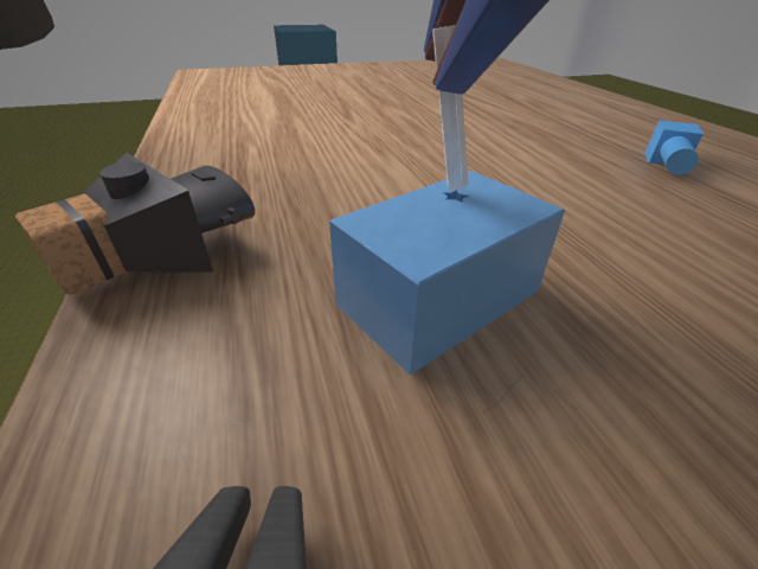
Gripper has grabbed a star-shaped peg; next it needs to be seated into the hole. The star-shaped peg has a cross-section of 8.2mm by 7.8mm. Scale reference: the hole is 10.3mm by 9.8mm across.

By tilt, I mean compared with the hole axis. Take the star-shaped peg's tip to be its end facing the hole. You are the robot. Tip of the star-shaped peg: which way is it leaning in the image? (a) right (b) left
a
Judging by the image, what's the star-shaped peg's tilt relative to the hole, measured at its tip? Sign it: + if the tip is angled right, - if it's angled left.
12.2°
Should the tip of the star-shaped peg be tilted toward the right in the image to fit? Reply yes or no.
no
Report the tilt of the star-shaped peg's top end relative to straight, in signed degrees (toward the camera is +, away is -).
-2.6°
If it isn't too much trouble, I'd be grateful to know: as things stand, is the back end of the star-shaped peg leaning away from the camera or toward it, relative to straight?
Away
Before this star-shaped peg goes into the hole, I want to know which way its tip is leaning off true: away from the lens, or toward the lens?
Toward the lens
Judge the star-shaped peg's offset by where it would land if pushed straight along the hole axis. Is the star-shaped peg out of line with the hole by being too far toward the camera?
No
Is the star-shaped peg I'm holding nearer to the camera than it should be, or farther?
It's farther than it should be.
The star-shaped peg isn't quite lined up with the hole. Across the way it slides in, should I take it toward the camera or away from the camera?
toward
